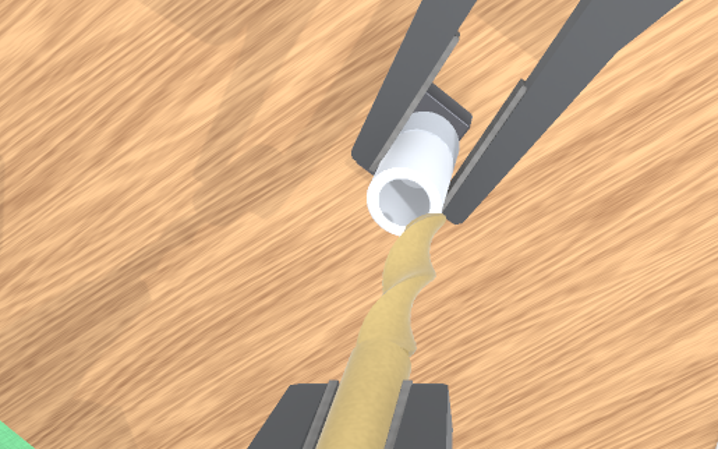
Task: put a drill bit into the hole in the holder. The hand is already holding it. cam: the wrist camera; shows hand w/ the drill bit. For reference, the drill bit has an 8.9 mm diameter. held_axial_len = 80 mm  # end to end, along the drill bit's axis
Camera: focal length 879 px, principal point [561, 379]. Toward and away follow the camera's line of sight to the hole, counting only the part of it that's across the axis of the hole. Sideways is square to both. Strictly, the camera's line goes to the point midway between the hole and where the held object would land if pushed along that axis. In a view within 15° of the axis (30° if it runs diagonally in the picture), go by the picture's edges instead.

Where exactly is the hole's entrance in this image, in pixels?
[403, 204]
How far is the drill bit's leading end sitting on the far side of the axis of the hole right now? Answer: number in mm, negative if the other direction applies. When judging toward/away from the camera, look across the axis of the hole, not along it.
-7.8
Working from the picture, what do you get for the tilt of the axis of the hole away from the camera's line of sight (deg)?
27
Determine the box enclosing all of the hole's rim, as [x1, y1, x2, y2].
[377, 179, 429, 227]
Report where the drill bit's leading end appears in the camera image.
[424, 225]
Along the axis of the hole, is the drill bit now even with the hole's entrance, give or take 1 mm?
No
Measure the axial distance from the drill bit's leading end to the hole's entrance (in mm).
20.4
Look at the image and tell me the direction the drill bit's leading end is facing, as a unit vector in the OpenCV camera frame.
[0.02, -0.59, 0.81]
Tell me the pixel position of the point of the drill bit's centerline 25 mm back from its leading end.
[403, 293]
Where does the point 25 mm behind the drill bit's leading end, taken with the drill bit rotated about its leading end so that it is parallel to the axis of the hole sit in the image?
[403, 293]
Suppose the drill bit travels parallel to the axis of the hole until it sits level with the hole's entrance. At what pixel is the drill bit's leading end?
[439, 180]
